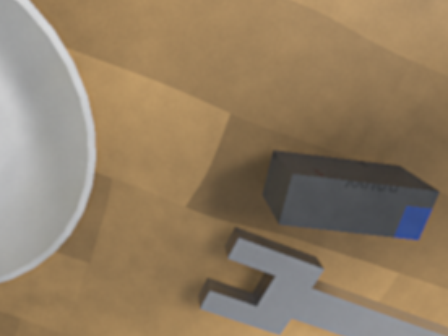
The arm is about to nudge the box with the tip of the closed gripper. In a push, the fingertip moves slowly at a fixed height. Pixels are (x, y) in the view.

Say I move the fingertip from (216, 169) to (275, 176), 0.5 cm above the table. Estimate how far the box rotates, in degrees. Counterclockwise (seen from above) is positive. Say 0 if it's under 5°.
0
